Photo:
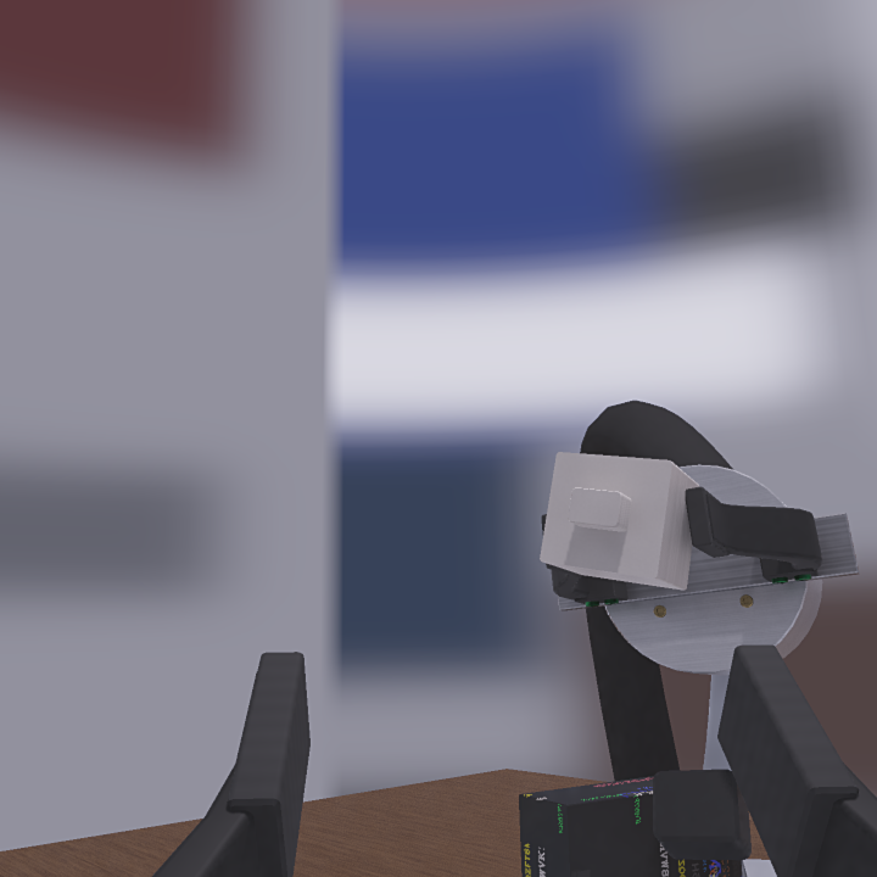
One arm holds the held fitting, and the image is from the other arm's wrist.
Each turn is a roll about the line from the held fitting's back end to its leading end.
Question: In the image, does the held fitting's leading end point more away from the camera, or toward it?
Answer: toward

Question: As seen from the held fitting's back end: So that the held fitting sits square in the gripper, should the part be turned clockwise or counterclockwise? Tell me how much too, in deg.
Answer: 16° clockwise

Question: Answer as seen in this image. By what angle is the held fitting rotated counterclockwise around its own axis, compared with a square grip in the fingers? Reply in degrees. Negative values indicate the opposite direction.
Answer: -16

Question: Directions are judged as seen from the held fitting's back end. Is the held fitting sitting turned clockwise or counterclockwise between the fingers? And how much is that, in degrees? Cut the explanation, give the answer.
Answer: 16° counterclockwise

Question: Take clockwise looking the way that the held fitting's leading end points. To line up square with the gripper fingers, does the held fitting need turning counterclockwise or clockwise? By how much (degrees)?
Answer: 16° clockwise
